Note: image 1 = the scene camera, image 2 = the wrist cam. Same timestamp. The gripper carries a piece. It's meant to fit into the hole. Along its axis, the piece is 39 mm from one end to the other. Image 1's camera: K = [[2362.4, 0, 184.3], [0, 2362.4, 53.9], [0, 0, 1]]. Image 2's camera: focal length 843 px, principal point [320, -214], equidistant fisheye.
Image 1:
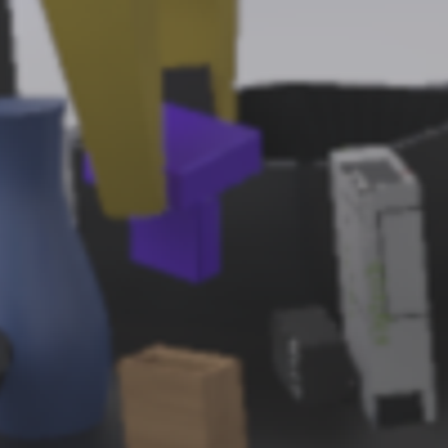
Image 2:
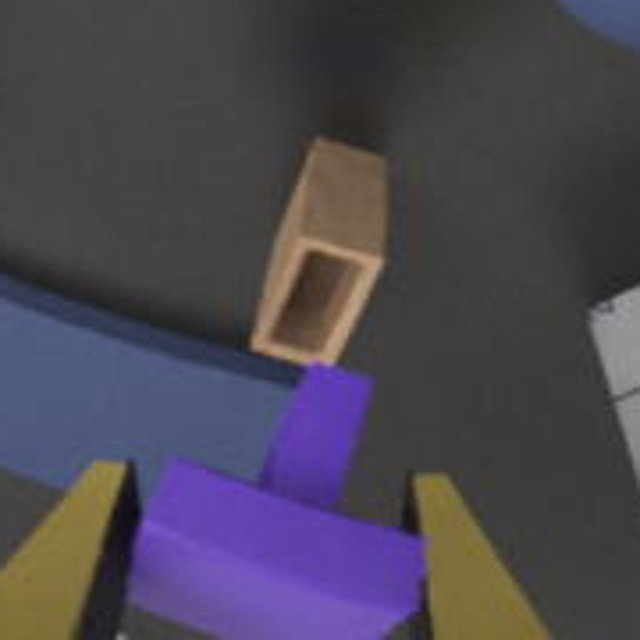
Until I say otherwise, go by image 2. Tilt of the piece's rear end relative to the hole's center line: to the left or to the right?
left
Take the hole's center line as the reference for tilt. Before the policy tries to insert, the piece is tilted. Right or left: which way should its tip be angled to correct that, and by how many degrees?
Left, 9 degrees
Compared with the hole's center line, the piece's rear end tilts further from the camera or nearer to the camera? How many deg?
9° further
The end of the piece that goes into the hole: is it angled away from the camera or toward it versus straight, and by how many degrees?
Toward the camera, 9°
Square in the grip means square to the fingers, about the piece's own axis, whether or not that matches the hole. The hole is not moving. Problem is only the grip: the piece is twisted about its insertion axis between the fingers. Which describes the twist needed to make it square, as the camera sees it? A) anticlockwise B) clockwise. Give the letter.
A
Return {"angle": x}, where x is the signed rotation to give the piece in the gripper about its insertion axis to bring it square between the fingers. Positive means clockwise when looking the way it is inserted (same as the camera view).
{"angle": -15}
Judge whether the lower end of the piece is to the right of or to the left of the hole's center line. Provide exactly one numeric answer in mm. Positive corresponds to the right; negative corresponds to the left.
+3
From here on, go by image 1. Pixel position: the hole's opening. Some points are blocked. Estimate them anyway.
[178, 361]
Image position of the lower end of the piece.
[175, 264]
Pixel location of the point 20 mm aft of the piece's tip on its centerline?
[174, 199]
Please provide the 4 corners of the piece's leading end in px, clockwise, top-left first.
[130, 258], [153, 246], [220, 269], [198, 282]
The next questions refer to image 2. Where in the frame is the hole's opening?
[314, 307]
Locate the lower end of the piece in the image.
[322, 408]
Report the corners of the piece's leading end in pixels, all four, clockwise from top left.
[312, 359], [374, 380], [330, 451], [275, 432]
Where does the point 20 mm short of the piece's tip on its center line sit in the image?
[288, 506]
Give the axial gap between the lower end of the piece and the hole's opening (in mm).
27
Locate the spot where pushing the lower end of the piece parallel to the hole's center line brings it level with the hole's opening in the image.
[333, 309]
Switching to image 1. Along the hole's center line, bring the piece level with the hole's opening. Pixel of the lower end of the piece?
[184, 357]
